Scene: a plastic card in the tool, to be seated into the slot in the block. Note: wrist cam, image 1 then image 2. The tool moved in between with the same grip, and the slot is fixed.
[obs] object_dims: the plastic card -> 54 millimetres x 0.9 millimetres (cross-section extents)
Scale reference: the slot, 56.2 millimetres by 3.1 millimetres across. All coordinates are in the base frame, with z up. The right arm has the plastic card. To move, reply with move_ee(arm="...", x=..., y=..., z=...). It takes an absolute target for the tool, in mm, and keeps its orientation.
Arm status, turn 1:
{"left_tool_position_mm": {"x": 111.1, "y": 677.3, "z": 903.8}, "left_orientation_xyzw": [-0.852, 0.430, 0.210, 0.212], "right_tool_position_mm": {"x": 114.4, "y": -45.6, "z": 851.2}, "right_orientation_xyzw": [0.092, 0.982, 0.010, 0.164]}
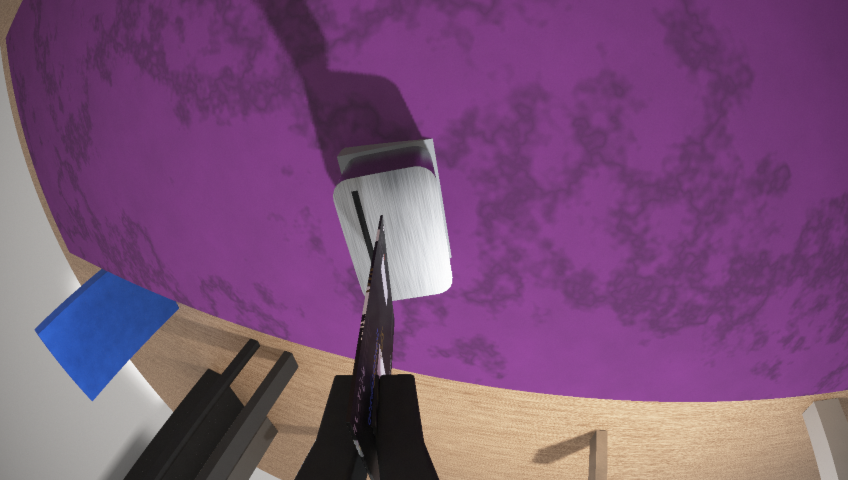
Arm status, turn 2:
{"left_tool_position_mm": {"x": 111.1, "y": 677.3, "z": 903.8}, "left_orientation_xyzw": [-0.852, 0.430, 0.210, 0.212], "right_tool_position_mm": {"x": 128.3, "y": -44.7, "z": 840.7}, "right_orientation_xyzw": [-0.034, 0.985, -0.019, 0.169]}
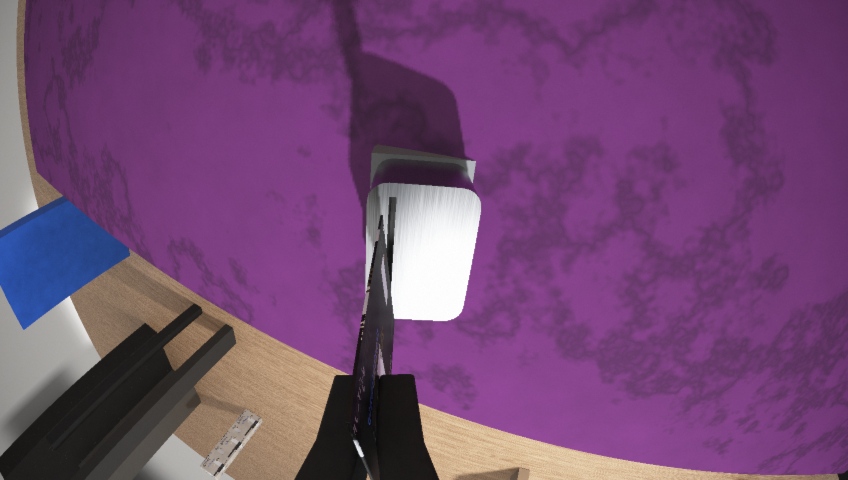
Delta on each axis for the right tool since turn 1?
{"x": 13.9, "y": 0.9, "z": -10.5}
